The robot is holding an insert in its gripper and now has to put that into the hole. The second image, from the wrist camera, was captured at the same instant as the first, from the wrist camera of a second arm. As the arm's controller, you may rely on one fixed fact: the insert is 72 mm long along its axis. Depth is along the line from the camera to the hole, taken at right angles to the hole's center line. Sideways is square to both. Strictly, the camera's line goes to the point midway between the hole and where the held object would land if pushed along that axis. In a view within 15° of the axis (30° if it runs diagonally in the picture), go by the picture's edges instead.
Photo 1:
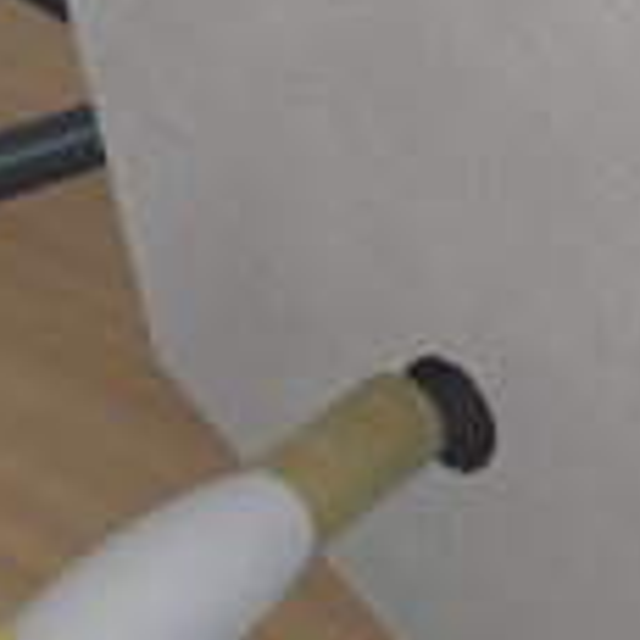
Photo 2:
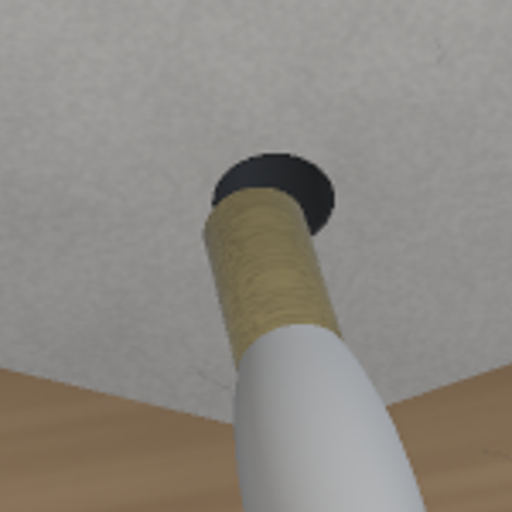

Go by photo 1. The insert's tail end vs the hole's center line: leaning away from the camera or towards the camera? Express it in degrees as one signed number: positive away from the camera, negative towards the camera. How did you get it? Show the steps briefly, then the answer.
Tip at x=401, y=418
30 mm back along its center line: x=146, y=613
If it were straight, that would be at x=104, y=593
The difference has a component of 22.4 px towards the camera
At about 7.54 px/mm, that's 22.4 / 7.54 = 3.0 mm
Its tail end leans asin(3.0 / 30) = 6° that way, so its tip points away from the camera
Answer: -6
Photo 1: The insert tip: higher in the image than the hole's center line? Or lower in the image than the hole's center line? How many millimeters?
Higher, 1.5 mm
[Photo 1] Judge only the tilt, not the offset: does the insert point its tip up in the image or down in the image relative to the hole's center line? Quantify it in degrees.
Up, 5°
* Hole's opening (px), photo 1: x=447, y=414
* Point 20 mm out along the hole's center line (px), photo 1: x=258, y=527
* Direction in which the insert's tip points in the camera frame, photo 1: [0.65, -0.43, 0.63]
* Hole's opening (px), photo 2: x=273, y=201
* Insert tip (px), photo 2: x=253, y=226
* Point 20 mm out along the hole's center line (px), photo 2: x=287, y=380
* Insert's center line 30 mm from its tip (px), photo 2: x=332, y=507
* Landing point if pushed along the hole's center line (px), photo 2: x=251, y=199
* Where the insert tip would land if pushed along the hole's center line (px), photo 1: x=431, y=400
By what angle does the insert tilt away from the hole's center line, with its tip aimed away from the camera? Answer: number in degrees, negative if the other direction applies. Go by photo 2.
1
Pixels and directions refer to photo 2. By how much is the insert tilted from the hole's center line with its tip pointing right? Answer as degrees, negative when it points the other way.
-8
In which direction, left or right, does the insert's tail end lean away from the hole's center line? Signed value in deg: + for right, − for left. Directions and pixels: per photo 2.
8
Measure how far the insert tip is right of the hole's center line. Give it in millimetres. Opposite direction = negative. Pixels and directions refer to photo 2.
-1.7
